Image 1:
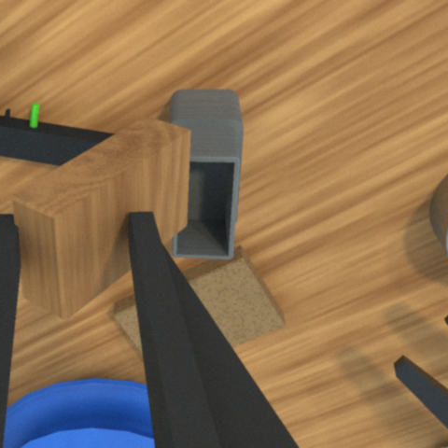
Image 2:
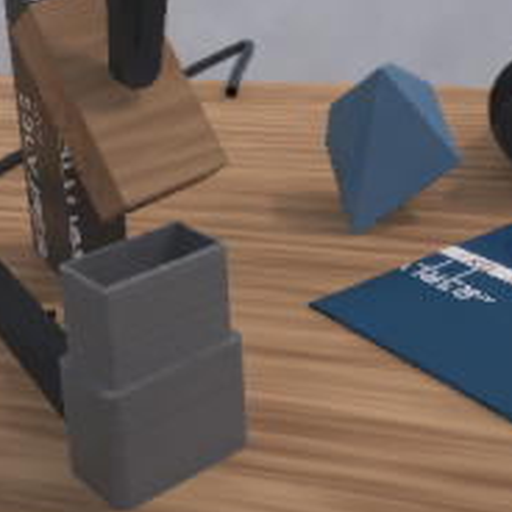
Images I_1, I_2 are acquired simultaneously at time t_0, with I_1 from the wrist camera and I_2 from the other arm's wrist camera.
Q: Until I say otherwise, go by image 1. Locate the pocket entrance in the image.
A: (204, 210)

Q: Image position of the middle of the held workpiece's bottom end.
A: (168, 171)

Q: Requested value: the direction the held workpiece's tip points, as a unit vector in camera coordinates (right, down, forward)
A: [0.67, -0.44, 0.59]

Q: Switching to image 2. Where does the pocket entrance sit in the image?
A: (142, 253)

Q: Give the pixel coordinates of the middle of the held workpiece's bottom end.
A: (167, 194)

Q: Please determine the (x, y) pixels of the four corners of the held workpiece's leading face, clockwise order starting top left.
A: (106, 223), (129, 208), (226, 165), (201, 181)

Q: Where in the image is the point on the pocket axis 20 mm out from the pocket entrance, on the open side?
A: (134, 154)

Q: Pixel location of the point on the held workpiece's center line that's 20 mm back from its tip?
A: (124, 106)

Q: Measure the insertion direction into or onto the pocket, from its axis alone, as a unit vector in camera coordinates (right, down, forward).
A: [0.07, 0.95, 0.30]

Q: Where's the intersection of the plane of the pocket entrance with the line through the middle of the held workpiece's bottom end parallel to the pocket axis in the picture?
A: (169, 219)

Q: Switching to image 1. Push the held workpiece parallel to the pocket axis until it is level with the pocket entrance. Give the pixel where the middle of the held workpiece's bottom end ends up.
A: (168, 161)

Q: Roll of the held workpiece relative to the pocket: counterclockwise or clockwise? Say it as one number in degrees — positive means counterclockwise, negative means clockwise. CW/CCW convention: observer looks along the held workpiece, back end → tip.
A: -2

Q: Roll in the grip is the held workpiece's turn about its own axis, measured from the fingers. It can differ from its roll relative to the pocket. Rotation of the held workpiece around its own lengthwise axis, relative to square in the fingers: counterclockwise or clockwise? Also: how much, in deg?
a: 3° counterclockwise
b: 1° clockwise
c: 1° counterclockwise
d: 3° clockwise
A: a

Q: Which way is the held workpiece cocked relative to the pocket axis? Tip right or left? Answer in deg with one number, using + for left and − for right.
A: -33

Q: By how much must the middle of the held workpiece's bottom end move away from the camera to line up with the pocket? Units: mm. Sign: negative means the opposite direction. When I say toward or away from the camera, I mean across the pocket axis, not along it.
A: 13.3

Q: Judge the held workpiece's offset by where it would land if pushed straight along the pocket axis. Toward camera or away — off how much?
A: 13.3 mm toward the camera.

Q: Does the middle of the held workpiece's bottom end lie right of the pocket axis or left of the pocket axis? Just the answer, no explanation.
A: left

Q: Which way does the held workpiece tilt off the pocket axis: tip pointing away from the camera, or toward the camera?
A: toward

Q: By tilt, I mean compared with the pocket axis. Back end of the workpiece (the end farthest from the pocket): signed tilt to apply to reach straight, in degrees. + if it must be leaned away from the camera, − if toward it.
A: -4°

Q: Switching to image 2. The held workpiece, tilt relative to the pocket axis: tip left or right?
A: right

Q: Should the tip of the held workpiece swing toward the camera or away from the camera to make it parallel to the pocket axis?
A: away

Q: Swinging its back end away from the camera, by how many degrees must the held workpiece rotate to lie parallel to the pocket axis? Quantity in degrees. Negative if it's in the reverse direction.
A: -26
